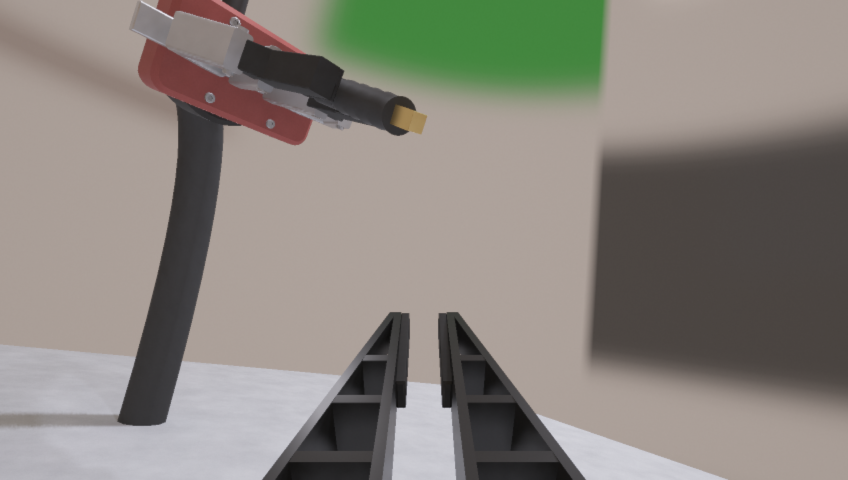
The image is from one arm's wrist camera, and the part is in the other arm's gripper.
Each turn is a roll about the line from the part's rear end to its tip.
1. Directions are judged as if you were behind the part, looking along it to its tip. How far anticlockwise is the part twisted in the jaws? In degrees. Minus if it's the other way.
-10
